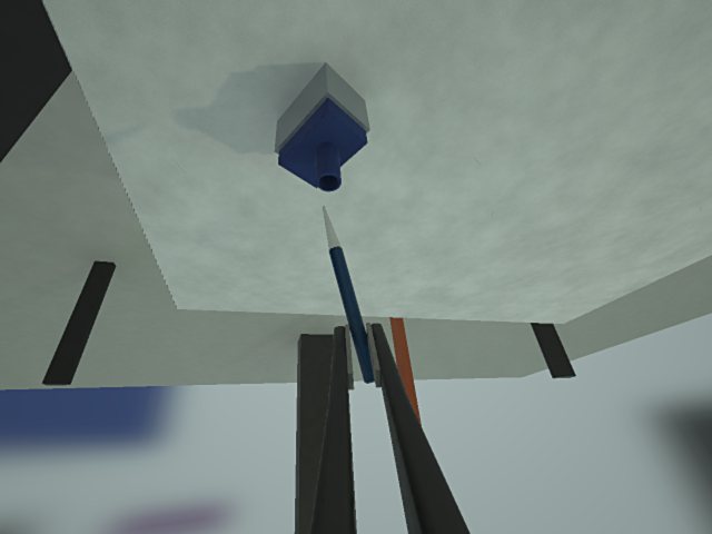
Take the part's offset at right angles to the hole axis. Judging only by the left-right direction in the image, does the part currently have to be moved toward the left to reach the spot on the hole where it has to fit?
No
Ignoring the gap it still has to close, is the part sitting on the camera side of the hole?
No
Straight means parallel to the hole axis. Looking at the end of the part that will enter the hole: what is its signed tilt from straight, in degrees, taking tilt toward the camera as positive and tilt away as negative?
17°
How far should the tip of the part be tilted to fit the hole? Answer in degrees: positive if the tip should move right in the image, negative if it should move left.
+12°
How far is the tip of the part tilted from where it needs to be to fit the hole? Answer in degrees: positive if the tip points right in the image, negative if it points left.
-12°
